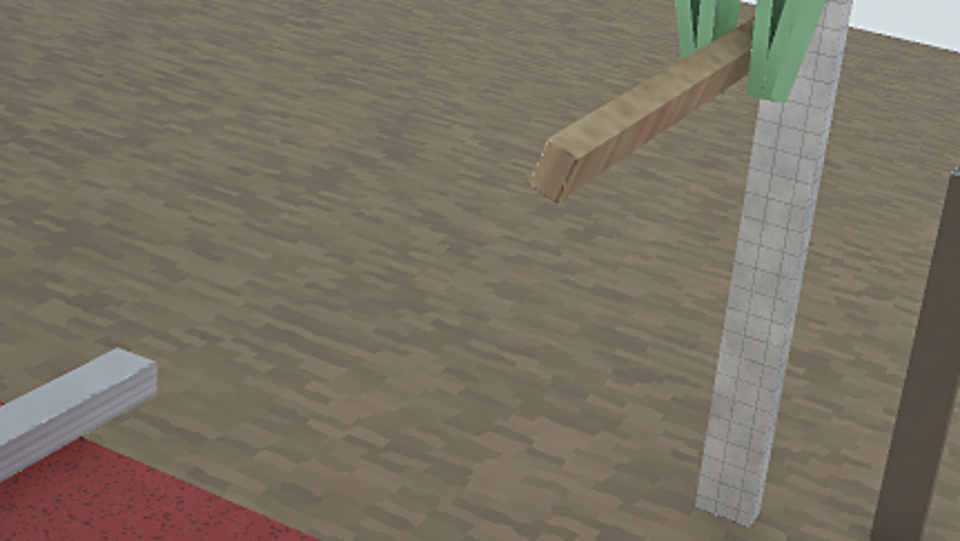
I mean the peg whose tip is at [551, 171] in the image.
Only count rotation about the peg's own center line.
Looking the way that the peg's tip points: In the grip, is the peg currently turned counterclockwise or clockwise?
counterclockwise
